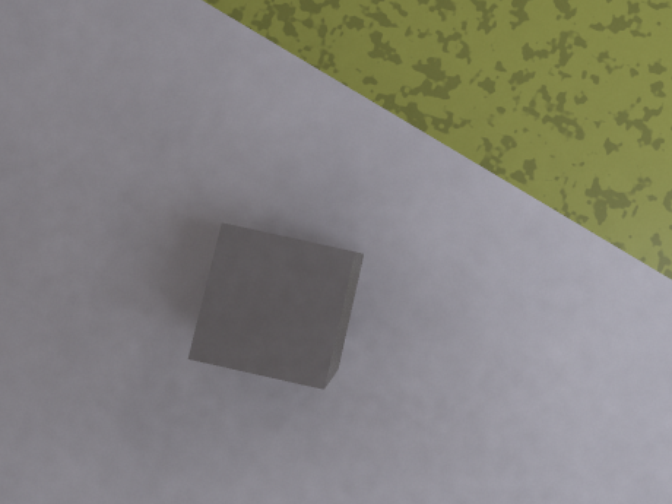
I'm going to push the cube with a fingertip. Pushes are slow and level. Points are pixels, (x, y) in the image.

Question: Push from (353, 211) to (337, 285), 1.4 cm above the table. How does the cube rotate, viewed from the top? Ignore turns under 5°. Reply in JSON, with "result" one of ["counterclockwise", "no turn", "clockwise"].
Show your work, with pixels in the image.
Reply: In the image, it goes mostly down.
The center of mass is at (284, 301). Projected to the push's height, it's at (289, 300).
The push's line passes right of the center of mass.
Pushing down, right of the center of mass, turns it clockwise.
Answer: {"result": "clockwise"}
